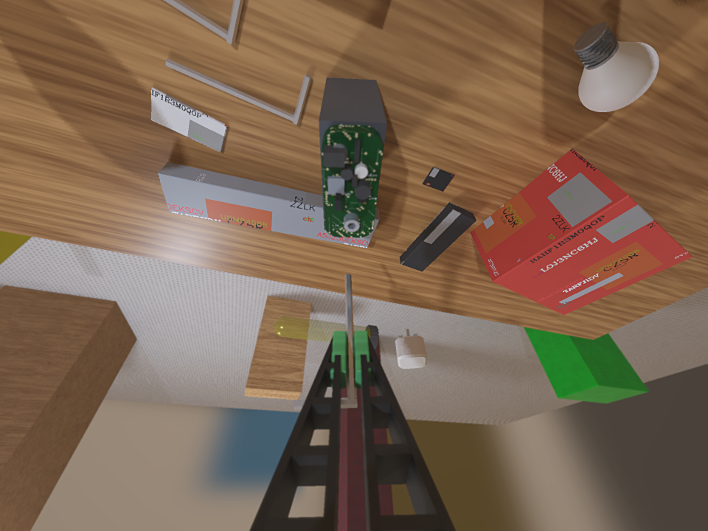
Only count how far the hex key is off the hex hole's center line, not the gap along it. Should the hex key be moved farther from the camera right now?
No
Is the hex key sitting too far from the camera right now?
Yes
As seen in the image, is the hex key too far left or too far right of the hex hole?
Too far left
